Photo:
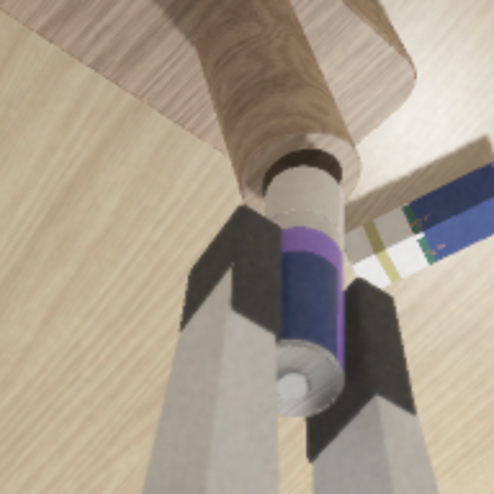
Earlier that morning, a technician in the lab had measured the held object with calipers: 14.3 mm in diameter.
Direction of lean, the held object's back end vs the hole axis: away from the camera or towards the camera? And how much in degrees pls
towards, 18°

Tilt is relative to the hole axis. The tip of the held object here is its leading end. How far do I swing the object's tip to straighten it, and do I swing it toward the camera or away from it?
18°, toward the camera

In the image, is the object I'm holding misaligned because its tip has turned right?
Yes

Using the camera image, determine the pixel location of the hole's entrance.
[302, 181]

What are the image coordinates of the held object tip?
[304, 200]

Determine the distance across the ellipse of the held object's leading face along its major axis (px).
78 px

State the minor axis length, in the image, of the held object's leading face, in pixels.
68 px

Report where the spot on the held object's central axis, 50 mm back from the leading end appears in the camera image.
[292, 381]

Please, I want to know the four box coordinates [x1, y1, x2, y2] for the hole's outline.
[261, 148, 342, 212]

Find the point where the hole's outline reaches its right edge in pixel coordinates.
[341, 166]

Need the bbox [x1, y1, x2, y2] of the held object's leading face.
[265, 165, 343, 233]

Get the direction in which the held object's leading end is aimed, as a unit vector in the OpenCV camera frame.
[0.05, -0.59, 0.81]

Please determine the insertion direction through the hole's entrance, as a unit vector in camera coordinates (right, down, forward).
[-0.23, -0.74, 0.63]

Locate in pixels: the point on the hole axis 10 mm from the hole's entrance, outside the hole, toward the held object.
[316, 218]

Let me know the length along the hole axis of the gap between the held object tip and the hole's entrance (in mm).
3.5 mm

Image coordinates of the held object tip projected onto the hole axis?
[306, 194]

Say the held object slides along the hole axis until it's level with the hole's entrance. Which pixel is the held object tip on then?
[299, 187]

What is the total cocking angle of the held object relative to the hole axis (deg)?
21°
